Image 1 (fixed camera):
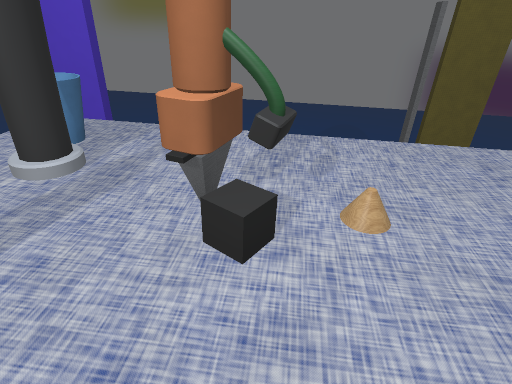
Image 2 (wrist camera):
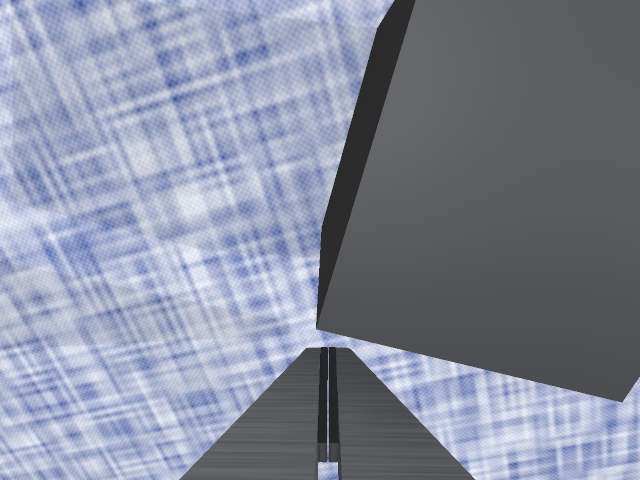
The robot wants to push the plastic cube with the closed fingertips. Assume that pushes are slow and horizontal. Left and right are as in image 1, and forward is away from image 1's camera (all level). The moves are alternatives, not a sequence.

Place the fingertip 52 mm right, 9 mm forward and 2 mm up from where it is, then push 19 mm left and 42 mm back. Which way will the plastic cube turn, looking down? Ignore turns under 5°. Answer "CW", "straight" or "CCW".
CCW

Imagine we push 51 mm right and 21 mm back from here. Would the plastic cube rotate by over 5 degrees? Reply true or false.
true

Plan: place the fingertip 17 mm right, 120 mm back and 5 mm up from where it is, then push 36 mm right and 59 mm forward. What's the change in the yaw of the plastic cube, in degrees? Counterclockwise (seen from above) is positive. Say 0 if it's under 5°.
46

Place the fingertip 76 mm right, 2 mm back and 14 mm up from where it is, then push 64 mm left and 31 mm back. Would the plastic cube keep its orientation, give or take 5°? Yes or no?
No

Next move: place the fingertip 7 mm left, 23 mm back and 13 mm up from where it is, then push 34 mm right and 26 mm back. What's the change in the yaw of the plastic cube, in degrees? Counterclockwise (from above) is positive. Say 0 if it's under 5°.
15

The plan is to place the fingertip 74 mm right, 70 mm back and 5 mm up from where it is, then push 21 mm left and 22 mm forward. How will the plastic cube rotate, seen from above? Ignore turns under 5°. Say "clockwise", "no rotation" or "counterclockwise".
counterclockwise

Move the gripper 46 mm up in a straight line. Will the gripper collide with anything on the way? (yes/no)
no

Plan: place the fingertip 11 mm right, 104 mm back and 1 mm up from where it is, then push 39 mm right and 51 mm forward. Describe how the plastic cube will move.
It slides, and turns counterclockwise by about 40° (seen from above).

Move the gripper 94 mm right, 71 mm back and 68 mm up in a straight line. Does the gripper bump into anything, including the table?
Yes.

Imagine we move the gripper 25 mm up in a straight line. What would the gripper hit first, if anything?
Nothing

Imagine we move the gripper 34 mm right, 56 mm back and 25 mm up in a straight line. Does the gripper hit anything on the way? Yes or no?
Yes
